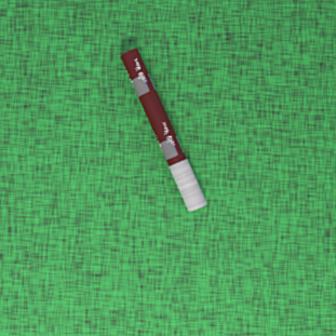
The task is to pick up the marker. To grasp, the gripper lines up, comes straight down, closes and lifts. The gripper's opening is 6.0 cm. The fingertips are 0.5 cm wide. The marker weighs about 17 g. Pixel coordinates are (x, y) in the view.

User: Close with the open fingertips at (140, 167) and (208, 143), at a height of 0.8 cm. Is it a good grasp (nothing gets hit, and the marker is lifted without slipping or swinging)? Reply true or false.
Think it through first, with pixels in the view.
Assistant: Way in: clear.
The fingers overlap it by 0.9 cm from their tips.
Width at the pads: 1.6 cm
Once gripped, the pads press on it head-on.
Weight: about 17 g
Center of mass: (163, 129), 2.3 cm horizontally from the middle of where it's gripped
The pads can hold that.
Answer: true
